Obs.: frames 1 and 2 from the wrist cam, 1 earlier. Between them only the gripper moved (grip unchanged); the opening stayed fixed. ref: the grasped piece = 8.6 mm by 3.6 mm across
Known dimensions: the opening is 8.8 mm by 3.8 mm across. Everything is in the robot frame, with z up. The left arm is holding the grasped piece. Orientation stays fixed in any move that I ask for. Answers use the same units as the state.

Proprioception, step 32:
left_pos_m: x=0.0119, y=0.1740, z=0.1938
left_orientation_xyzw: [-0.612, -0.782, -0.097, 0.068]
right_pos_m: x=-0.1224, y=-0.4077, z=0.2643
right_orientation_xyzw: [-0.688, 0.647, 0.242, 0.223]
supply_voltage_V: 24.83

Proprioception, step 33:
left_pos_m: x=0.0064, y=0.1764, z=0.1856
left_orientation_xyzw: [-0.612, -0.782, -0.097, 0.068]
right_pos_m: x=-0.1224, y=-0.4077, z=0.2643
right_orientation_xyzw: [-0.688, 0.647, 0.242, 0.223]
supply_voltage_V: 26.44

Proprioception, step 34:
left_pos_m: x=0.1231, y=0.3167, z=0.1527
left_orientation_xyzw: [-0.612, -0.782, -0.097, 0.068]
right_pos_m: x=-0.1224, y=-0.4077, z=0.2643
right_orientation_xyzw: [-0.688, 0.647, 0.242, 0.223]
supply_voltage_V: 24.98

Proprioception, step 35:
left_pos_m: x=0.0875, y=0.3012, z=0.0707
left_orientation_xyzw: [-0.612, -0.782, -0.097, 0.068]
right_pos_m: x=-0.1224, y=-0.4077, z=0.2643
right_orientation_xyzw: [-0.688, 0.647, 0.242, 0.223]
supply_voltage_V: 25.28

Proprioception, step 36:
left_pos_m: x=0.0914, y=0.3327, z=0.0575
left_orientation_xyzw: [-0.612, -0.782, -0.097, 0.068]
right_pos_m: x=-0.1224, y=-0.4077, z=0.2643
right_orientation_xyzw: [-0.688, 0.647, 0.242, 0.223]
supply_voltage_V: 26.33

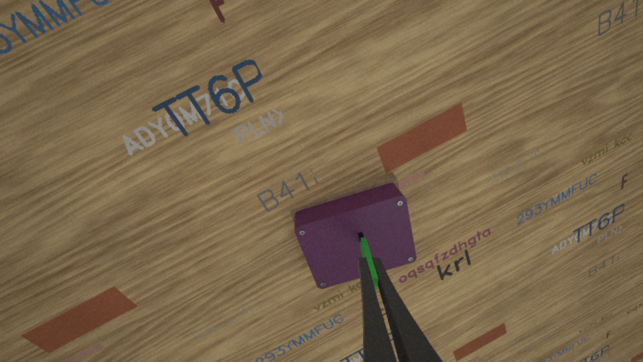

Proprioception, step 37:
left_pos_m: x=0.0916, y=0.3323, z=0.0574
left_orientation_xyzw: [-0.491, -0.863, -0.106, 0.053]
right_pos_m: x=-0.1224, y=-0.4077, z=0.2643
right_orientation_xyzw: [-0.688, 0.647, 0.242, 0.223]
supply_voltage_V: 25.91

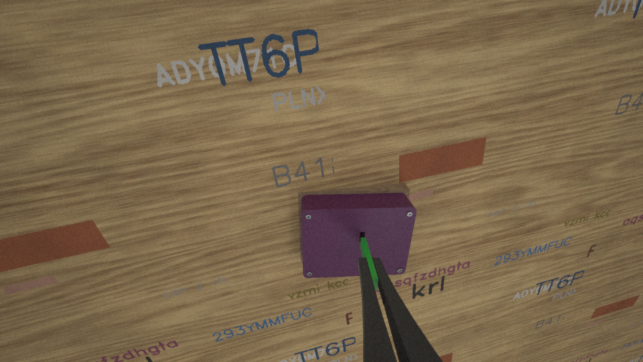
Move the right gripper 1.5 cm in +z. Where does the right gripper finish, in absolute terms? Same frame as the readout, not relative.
x=-0.1224, y=-0.4077, z=0.2793
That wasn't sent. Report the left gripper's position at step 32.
x=0.0119, y=0.1740, z=0.1938
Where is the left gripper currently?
x=0.0916, y=0.3323, z=0.0574
